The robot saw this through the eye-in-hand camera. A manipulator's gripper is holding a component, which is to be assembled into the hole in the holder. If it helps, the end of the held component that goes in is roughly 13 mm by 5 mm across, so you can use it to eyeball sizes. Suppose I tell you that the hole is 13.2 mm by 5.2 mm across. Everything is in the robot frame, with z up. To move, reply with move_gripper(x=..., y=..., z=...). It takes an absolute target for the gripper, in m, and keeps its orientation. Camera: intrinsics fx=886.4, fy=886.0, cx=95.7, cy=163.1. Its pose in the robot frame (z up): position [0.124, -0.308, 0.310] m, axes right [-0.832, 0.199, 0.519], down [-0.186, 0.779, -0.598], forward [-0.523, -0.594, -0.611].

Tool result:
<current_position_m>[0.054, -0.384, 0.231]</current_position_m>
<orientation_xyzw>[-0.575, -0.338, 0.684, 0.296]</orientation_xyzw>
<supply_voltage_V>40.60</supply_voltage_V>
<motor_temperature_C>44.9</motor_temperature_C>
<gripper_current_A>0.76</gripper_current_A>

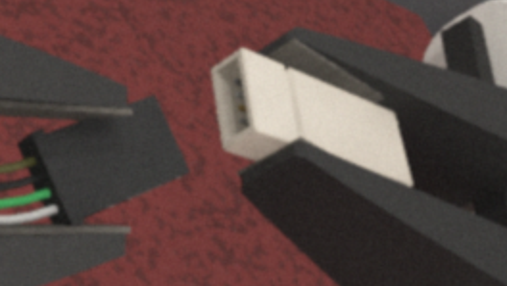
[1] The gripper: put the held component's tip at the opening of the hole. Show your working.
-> Now at [0.054, -0.384, 0.231]
Move by [-0.012, -0.007, 0.006]
x: 0.054 - 0.012 = 0.042
y: -0.384 - 0.007 = -0.391
z: 0.231 + 0.006 = 0.237
=> move_gripper(x=0.042, y=-0.391, z=0.237)

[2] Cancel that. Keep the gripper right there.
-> move_gripper(x=0.054, y=-0.384, z=0.231)
